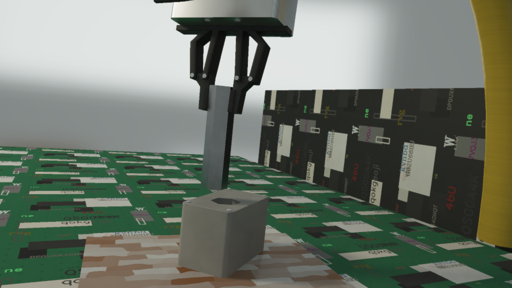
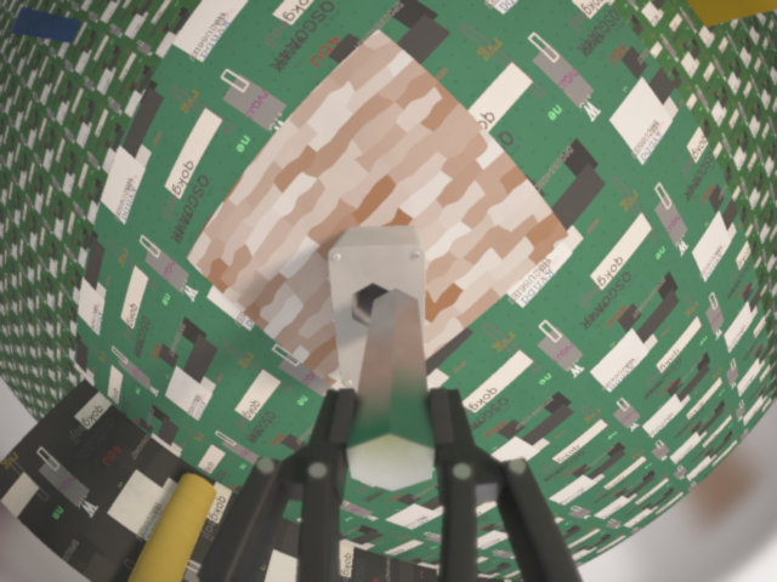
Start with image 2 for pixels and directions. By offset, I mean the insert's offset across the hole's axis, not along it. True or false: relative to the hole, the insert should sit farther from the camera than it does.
True
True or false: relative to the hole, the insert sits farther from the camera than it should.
False
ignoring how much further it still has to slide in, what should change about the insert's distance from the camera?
make it farther
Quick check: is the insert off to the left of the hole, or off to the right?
It's off to the right.
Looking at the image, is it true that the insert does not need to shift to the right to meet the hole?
Yes
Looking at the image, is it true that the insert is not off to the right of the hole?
No
